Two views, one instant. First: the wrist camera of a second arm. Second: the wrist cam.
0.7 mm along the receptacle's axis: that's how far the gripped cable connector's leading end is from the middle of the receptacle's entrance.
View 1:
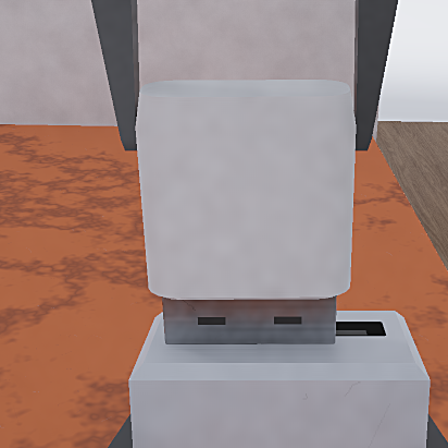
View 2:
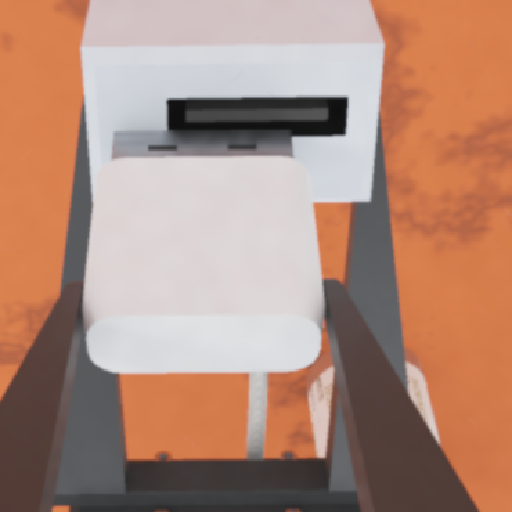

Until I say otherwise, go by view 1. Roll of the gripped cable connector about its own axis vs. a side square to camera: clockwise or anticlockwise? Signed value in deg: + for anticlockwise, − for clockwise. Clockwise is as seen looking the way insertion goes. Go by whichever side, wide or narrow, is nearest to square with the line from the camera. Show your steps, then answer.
Across its leading end, its midline runs from (167, 335) to (334, 334)
Square to the camera, that would run from (167, 336) to (334, 332)
So it's rolled about 2° clockwise
Answer: -2
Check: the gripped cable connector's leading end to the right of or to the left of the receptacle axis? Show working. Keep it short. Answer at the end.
Leading end at (250, 334), receptacle at (301, 328)
Gap along the axis ≈ 0.7 mm
Pushed straight in, it lands at (250, 338)
Its miss has a component of 51.0 px to the left
Scale that way ≈ 5.2 px/mm
Offset = 51.0 / 5.2 = 9.8 mm
Answer: Left
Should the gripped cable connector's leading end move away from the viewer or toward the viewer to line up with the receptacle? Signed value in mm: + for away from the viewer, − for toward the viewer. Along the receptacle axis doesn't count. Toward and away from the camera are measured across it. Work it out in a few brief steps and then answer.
View 1: leading end at (250, 334), receptacle at (301, 328)
View 2: leading end at (202, 146), receptacle at (257, 117)
Let g be the gap along the axis, d the offset away from view 1's camera, and s the offset to the right in view 1
s ≈ -9.8 mm
In view 1 it looks -1.3 mm out along the axis: 0.94 g + 0.34 d + 0.01 s = -1.3
In view 2 it looks 4.2 mm out along the axis: 0.5 g - 0.86 d + 0.09 s = 4.2
Solving: g = 0.7 mm, d = -5.5 mm
Answer: +5.5
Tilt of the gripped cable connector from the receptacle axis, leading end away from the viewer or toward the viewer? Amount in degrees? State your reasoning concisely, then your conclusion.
If it were straight, the gripped cable connector would be seen about 70° from end-on
It's seen about 62° from end-on
Its back end leans 70 - 62 = 8° toward the viewer, so its leading end points away from the viewer
Answer: Away, 8°
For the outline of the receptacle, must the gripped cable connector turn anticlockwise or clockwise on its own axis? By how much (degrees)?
0°
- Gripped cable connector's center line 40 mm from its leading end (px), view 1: (246, 124)
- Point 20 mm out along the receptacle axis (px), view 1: (302, 228)
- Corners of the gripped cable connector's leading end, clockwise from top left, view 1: (169, 325), (333, 325), (335, 344), (165, 345)
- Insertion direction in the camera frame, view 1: [0.00, 0.95, 0.33]
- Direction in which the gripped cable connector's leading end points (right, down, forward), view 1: [0.00, 0.89, 0.45]
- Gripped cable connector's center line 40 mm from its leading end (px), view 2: (203, 314)
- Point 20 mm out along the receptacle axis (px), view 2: (263, 179)
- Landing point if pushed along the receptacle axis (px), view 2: (202, 144)
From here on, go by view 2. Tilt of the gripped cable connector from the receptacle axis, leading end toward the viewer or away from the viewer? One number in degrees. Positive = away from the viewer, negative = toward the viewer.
-8
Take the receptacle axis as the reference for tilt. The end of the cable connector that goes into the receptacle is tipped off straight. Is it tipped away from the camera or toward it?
toward
